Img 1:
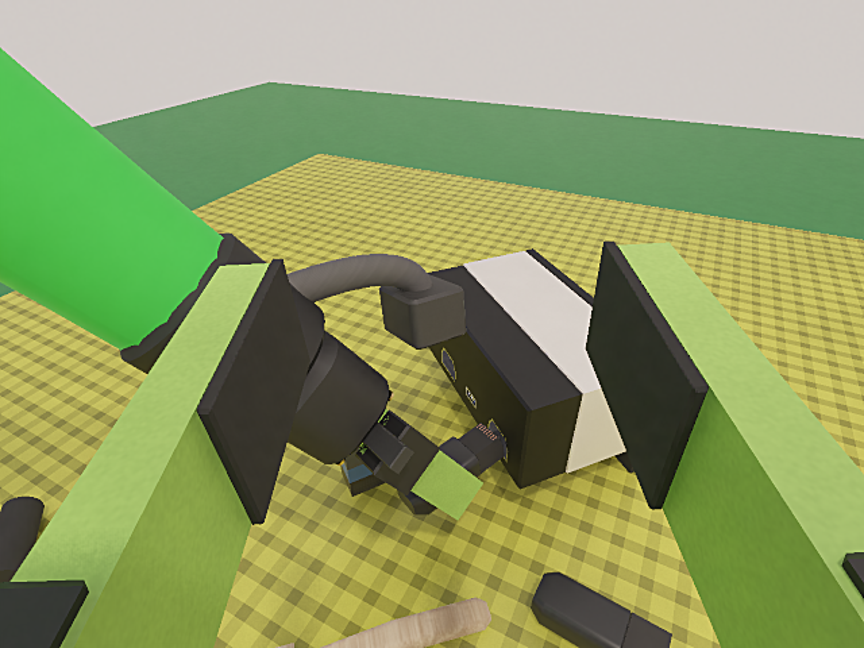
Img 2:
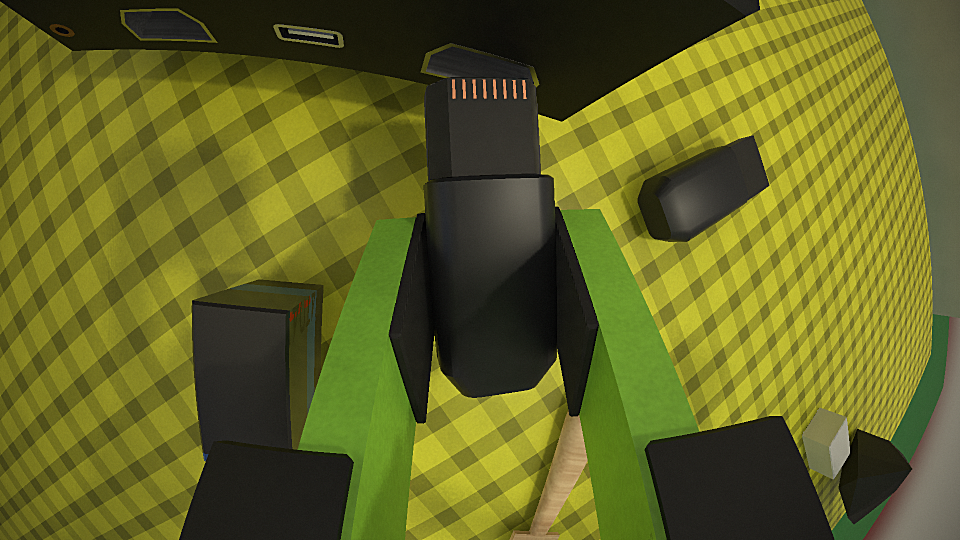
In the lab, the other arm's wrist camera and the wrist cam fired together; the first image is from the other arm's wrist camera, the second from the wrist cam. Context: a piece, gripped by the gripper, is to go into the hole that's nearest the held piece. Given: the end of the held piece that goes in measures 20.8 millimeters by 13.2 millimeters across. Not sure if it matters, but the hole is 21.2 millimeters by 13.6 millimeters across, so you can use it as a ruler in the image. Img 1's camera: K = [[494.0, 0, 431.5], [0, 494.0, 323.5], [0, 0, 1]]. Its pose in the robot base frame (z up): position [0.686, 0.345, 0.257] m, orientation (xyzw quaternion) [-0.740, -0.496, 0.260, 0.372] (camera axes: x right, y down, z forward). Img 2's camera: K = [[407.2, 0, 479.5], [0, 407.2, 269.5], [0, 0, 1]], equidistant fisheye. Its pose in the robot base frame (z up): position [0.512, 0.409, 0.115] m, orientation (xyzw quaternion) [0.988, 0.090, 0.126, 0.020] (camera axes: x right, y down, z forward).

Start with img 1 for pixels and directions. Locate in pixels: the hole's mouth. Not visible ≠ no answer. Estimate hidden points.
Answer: (497, 438)
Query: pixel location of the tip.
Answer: (490, 437)
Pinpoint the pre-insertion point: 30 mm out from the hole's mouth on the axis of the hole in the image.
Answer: (449, 454)
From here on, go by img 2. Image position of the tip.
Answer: (481, 86)
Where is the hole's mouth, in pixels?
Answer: (482, 70)
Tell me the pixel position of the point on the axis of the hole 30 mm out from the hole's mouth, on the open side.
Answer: (452, 216)
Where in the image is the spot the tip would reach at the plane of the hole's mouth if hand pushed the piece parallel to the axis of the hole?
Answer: (485, 65)
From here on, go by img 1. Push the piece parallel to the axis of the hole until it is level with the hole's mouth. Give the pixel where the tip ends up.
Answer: (498, 434)
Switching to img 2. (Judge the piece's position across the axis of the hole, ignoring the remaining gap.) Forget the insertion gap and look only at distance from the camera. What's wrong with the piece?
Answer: Too close to the camera.
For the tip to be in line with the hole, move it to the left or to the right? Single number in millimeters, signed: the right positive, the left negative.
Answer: 0
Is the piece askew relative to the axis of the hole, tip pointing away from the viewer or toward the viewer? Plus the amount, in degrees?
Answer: Toward, 9.0°
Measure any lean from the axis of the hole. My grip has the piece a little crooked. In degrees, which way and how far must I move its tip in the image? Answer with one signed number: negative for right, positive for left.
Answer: -14.1°
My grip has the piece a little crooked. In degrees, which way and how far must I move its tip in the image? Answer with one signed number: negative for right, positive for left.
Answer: -14.1°
